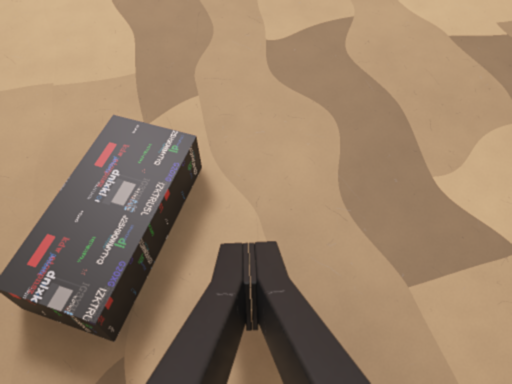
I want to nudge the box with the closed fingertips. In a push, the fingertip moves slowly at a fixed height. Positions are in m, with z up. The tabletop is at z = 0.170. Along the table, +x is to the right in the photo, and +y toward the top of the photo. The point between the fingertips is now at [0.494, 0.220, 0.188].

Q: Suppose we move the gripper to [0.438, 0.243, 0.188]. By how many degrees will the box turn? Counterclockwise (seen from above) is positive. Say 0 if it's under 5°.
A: 0
